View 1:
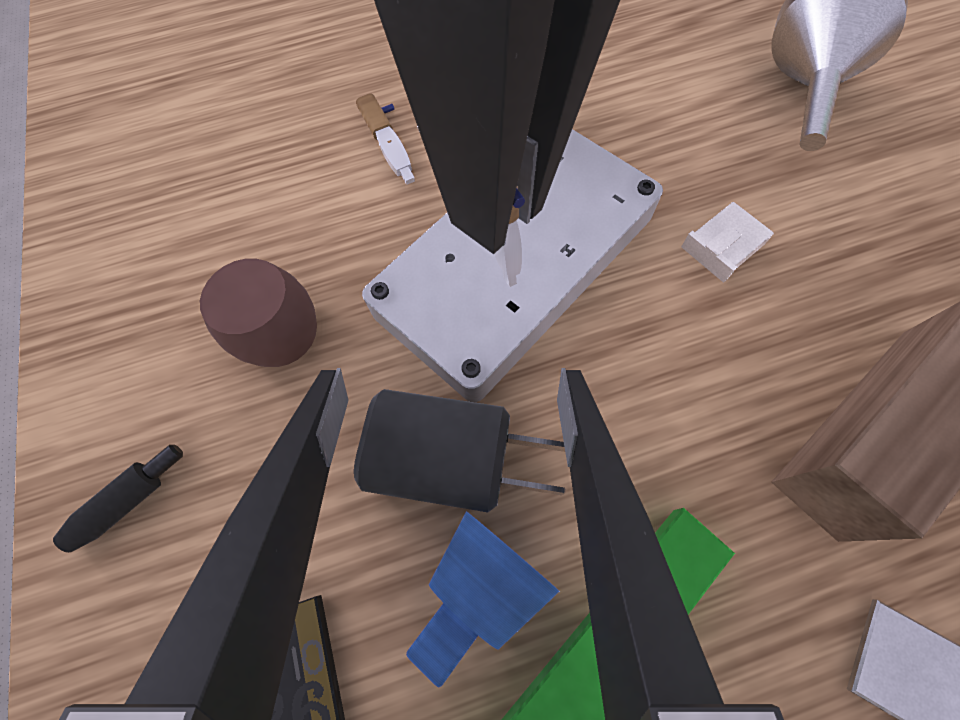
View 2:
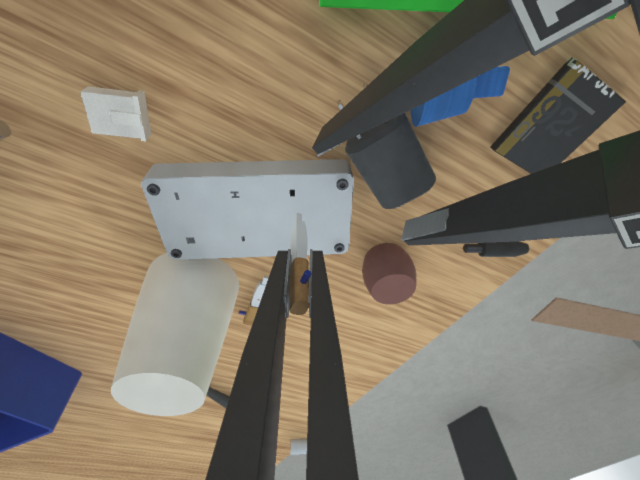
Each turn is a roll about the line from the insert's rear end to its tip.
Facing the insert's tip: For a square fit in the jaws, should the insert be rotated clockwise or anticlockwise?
clockwise

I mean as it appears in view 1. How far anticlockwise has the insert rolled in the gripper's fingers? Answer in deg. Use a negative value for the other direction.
-21

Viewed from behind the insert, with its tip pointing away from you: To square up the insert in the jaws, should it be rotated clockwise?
no
